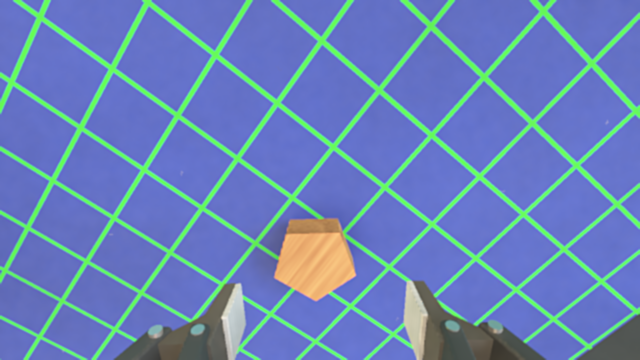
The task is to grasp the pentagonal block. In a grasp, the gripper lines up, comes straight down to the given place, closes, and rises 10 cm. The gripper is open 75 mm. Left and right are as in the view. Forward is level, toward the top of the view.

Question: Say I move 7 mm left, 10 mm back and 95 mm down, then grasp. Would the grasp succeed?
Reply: Yes

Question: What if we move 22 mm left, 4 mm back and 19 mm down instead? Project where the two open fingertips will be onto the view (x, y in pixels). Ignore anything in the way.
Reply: (211, 285) and (353, 283)
